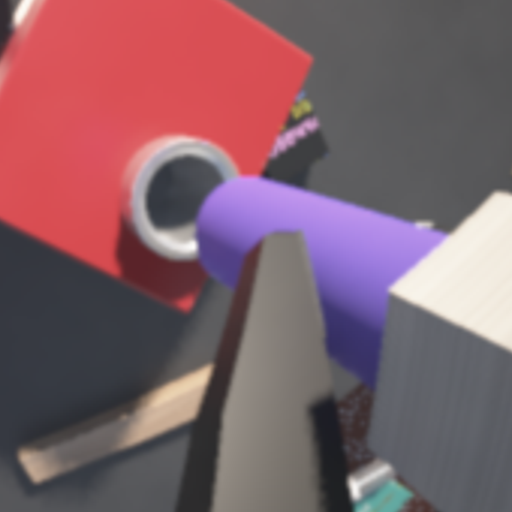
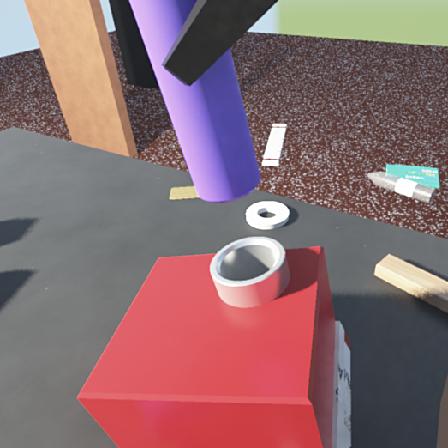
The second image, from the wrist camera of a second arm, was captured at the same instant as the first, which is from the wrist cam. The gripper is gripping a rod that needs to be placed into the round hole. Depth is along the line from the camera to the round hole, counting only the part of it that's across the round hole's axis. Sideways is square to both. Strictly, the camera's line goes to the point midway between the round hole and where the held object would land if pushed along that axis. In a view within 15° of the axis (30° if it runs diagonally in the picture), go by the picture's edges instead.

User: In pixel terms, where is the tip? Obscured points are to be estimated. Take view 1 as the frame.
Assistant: (241, 230)

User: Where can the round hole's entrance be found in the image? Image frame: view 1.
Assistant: (189, 200)

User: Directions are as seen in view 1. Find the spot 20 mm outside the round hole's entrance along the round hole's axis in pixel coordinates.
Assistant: (215, 212)

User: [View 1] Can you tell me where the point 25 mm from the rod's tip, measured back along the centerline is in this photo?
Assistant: (290, 253)

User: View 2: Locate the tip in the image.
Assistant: (230, 188)

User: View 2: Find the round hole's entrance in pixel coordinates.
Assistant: (247, 258)

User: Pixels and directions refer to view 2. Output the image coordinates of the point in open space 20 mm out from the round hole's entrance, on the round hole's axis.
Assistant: (235, 222)

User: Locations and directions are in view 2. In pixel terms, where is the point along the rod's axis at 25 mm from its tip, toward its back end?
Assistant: (212, 128)

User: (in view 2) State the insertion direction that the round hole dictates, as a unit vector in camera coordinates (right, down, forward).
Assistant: [0.20, 0.79, 0.58]

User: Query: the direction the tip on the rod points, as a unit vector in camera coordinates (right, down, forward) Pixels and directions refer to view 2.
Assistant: [0.20, 0.79, 0.58]

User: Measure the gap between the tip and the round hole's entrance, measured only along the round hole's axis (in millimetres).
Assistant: 35.3

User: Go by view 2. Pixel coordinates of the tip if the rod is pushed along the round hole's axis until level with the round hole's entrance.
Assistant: (250, 257)

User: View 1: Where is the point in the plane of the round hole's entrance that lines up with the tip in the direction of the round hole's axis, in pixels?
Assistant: (190, 206)

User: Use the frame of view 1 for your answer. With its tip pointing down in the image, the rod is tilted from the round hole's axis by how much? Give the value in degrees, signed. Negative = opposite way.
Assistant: 0

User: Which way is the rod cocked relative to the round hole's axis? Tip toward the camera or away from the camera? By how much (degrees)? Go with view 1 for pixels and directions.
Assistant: 0 degrees

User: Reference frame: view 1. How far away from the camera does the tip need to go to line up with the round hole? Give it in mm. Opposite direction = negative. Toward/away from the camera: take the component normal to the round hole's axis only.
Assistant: -1.1

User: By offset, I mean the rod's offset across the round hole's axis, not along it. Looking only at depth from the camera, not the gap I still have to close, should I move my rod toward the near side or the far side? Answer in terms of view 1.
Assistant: Toward the near side.

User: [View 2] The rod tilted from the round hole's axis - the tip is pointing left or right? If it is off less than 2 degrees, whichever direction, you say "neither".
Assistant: neither
